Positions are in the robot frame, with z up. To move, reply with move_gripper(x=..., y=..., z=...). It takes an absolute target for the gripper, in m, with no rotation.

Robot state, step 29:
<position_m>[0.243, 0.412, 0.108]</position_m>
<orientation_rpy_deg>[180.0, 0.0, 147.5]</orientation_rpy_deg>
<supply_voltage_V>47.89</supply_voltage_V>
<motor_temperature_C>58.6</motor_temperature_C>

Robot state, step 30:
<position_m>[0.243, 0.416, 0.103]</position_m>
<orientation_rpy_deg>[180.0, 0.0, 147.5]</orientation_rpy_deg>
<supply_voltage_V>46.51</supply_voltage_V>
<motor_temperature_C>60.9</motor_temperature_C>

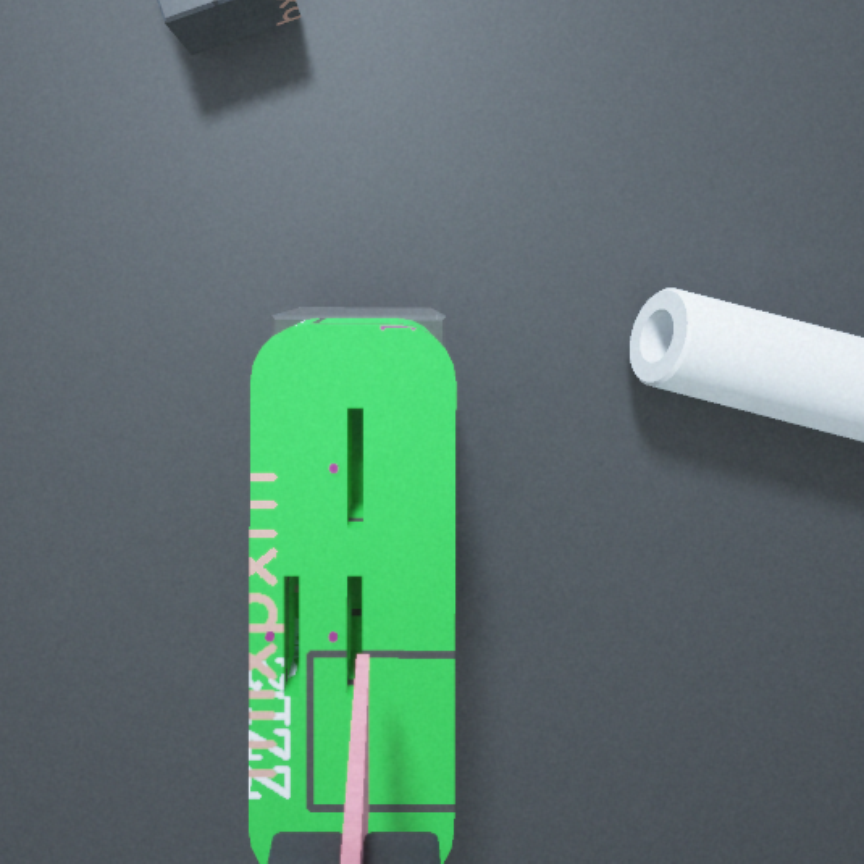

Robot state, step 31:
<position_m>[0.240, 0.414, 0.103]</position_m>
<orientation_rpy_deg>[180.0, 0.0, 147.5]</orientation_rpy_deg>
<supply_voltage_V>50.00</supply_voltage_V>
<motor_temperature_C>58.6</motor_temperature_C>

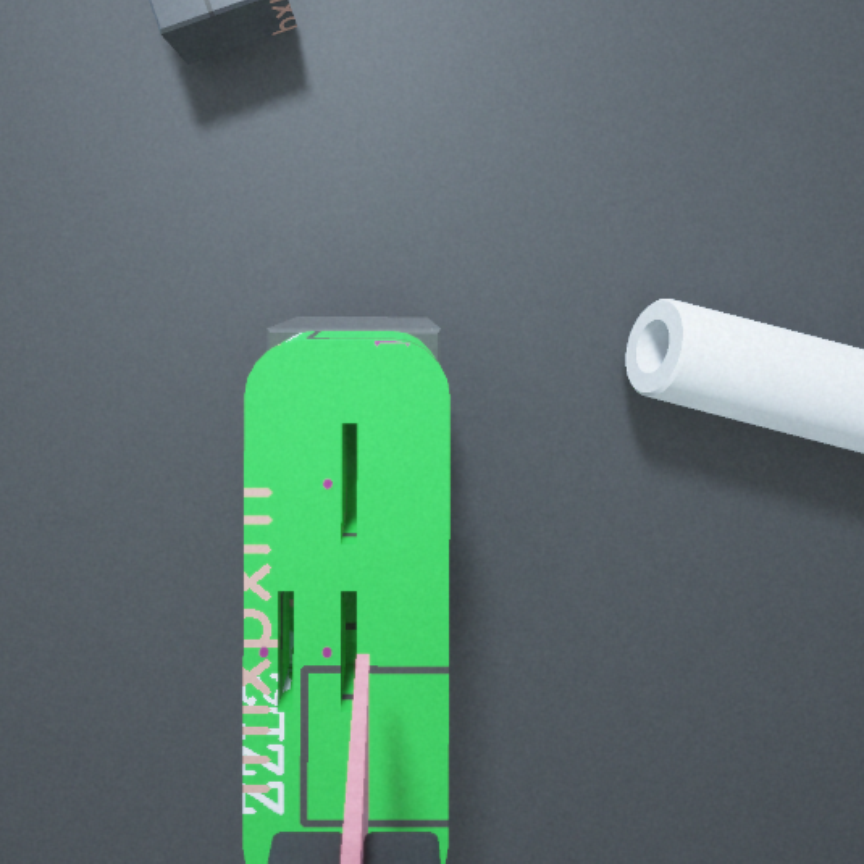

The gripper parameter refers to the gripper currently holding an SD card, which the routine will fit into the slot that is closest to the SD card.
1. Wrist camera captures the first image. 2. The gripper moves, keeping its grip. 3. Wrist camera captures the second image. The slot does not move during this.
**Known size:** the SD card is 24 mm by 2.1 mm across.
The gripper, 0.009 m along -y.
move_gripper(x=0.240, y=0.405, z=0.103)
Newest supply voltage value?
50.00 V
